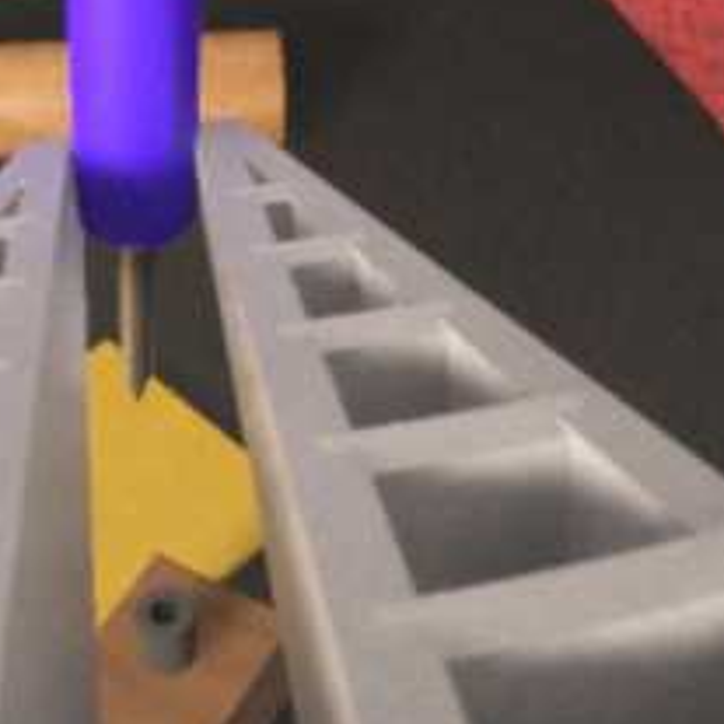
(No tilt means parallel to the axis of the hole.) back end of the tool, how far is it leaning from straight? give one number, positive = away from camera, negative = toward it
+7°
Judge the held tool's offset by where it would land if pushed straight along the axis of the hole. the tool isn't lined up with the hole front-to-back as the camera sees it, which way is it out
back, away from the camera
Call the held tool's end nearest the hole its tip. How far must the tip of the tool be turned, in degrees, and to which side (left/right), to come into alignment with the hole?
5 degrees, right
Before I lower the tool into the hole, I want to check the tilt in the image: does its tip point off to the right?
No
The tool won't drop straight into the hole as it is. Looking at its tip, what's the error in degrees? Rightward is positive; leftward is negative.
-5°
